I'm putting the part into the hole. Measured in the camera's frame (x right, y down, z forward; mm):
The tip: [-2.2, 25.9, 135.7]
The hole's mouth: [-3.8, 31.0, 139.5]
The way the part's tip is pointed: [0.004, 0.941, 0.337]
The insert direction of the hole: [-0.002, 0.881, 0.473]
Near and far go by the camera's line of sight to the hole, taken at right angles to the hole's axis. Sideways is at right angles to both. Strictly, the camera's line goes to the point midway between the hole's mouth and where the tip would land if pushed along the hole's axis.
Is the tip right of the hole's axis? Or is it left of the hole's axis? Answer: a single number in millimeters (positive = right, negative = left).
1.6
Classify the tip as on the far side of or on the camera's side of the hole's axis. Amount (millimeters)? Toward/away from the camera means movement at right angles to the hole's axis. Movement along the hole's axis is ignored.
1.0 mm to the camera's side
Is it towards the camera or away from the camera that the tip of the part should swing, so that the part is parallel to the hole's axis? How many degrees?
9° away
